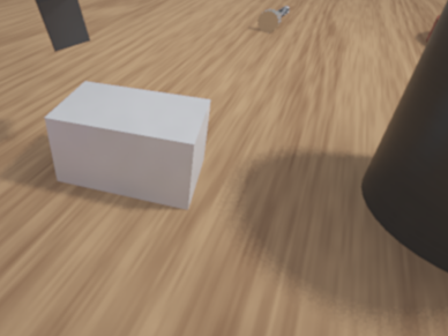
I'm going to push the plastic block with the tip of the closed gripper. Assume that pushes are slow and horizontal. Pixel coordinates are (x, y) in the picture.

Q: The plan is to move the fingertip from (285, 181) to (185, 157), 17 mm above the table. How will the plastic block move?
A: It slides along with almost no turn.
